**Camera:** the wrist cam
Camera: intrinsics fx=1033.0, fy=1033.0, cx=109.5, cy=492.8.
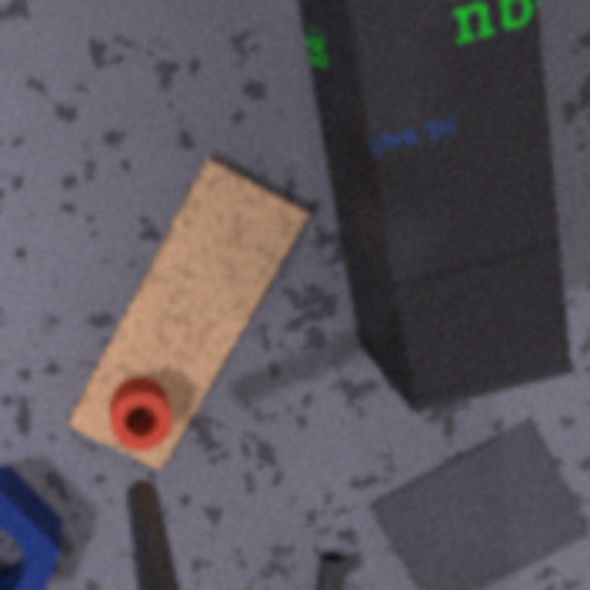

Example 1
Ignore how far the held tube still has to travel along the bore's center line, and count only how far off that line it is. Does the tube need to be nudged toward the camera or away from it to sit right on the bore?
Toward it
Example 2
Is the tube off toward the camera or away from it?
away
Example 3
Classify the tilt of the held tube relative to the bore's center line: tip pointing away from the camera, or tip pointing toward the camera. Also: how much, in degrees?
7° away
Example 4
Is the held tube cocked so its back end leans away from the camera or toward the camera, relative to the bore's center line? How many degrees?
7° toward
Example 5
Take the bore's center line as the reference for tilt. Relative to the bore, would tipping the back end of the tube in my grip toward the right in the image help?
No
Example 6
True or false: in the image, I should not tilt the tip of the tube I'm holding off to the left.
True
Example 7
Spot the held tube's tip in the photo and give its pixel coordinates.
x=142, y=495
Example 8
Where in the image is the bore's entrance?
x=141, y=421
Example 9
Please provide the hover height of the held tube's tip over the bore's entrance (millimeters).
34.1
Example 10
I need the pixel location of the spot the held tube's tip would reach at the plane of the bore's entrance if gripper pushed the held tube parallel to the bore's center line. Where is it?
x=138, y=440
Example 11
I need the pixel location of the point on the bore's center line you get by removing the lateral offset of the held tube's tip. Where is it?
x=145, y=474
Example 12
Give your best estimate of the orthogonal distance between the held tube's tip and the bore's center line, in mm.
5.2
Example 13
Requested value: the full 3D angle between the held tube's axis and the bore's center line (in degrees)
7
